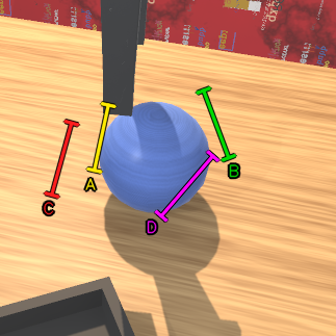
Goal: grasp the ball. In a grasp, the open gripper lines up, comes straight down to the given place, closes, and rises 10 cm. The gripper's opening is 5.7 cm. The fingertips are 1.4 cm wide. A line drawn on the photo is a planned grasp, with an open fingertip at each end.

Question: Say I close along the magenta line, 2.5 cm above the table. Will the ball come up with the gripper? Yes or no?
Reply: No
